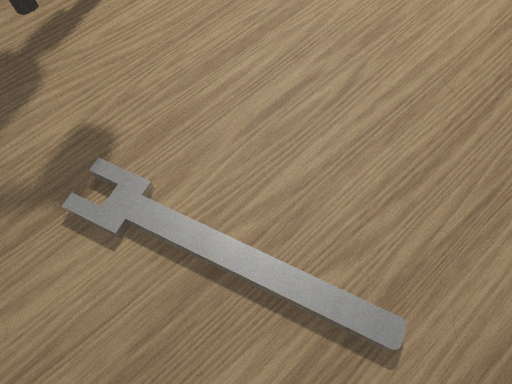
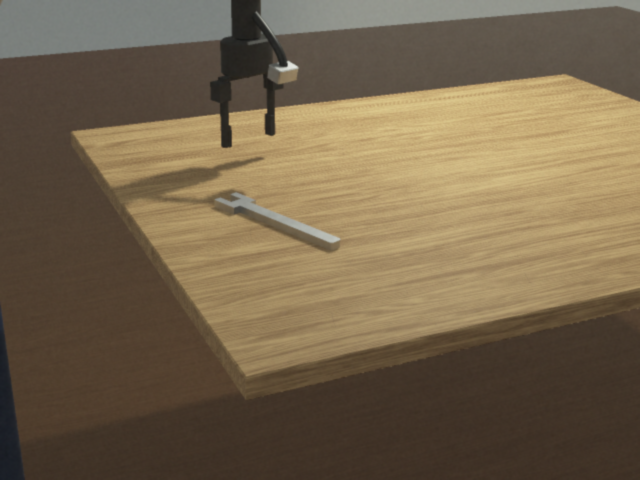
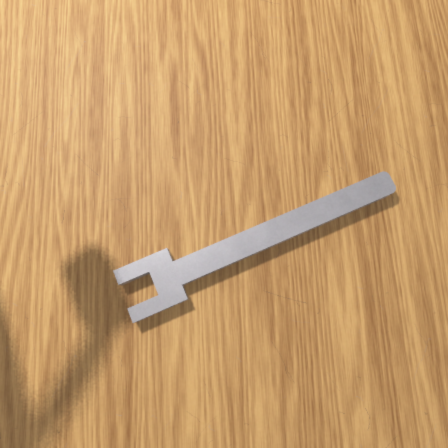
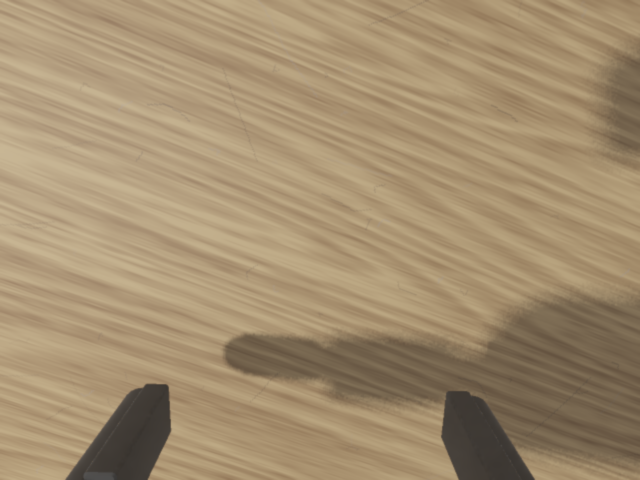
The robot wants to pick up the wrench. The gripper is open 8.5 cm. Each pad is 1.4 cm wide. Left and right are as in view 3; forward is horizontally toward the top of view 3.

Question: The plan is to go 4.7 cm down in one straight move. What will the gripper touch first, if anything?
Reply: The table
